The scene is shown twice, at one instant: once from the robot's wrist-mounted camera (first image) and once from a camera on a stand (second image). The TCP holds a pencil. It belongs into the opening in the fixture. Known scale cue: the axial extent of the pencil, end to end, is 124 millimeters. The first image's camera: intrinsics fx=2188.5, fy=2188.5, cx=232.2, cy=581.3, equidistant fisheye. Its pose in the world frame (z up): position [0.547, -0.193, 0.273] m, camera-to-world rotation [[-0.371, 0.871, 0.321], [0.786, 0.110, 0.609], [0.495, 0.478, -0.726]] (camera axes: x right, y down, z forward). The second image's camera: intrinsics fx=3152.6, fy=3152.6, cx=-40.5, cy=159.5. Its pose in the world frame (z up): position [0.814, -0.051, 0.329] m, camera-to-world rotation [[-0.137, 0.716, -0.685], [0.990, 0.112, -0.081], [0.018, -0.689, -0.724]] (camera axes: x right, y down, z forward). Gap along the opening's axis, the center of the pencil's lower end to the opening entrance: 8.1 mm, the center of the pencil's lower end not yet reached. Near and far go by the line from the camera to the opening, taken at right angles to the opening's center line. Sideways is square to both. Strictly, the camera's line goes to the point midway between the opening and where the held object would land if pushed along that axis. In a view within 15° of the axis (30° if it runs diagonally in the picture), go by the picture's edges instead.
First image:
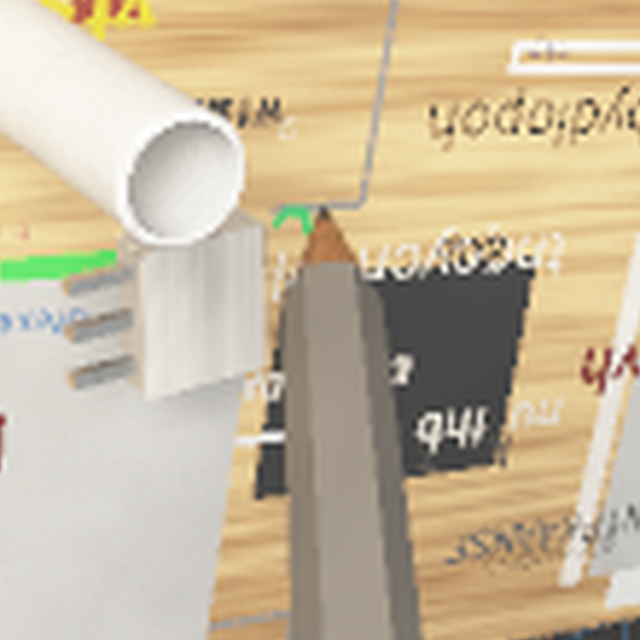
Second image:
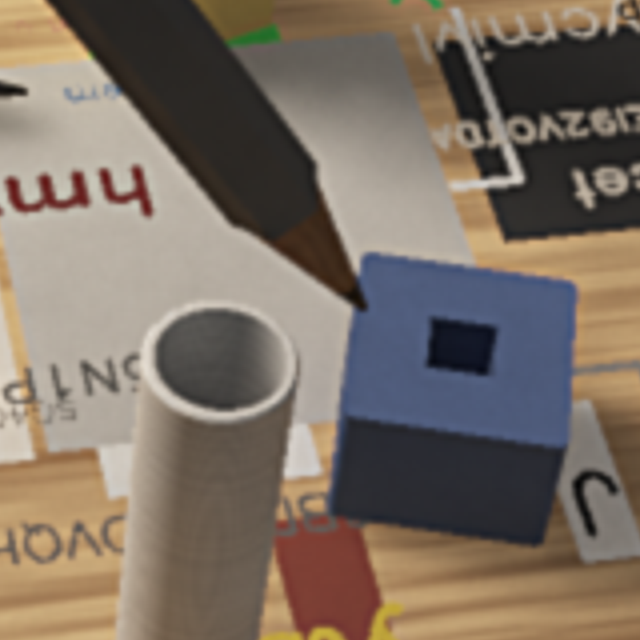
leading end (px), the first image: [323, 210]
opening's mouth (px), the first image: [183, 180]
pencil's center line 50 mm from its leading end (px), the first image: [340, 414]
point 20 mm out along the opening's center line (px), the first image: [270, 241]
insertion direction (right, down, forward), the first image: [-0.49, -0.48, 0.73]
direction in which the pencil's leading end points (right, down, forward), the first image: [0.00, -0.55, 0.84]
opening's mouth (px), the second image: [220, 358]
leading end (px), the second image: [363, 308]
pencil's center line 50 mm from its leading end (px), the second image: [173, 67]
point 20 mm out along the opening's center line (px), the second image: [235, 236]
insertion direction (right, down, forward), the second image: [-0.02, 0.69, 0.72]
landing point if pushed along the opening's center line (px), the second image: [355, 356]
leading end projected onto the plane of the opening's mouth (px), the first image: [288, 187]
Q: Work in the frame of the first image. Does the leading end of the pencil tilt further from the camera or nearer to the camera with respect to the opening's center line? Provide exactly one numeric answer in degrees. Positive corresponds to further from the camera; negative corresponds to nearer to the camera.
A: +24
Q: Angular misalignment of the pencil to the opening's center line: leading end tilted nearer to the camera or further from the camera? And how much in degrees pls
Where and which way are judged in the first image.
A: further, 24°
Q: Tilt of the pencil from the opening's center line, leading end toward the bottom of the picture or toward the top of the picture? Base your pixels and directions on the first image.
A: up
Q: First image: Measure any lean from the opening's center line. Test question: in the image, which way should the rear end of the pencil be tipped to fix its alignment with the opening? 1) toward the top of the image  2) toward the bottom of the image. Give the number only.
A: 1
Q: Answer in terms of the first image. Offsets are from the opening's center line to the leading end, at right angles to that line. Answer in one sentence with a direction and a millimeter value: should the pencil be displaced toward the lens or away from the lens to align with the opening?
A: It should be displaced 13.4 mm toward the lens.
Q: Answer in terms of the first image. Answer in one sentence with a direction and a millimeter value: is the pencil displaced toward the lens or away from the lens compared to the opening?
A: It is displaced 13.4 mm away from the lens.
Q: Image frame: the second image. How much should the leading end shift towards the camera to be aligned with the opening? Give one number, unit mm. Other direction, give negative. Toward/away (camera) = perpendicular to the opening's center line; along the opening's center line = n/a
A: +3.2
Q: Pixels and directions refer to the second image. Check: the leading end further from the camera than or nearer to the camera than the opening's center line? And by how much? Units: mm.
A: further, 3.2 mm
